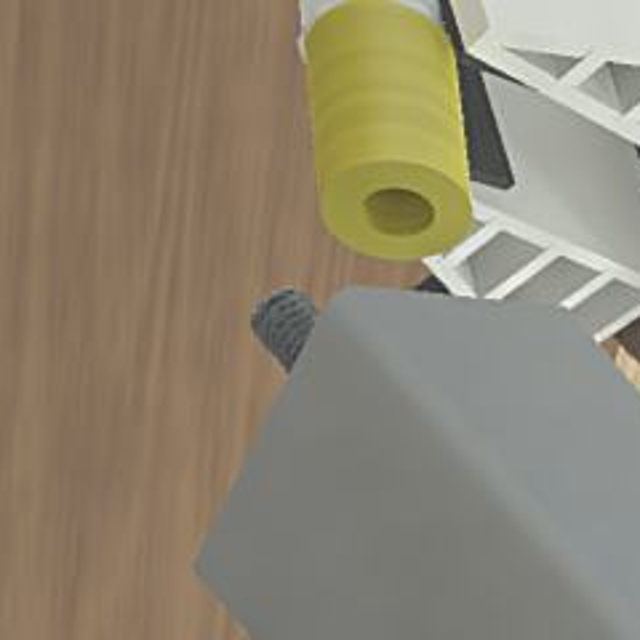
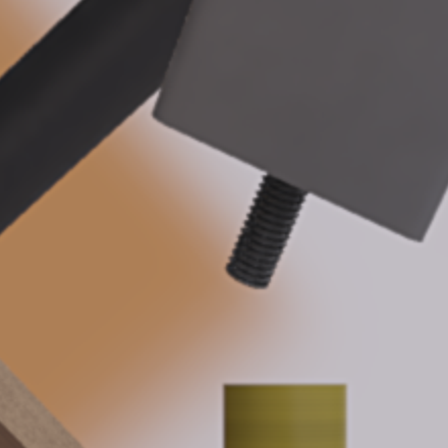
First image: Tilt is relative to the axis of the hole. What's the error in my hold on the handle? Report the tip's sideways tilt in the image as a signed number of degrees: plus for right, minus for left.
-32°
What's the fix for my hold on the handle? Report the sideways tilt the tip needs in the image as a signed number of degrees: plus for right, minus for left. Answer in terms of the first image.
32°
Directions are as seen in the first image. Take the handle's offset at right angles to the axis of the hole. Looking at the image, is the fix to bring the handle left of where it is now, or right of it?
The fix is to bring it right.
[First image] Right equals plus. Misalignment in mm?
-11.9 mm
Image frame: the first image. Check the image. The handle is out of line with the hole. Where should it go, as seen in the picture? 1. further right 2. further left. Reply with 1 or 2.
1
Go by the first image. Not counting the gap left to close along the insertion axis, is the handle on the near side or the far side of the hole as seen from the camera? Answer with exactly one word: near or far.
near
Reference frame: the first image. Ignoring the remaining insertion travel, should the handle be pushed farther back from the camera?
Yes.
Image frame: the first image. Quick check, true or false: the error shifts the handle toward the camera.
True
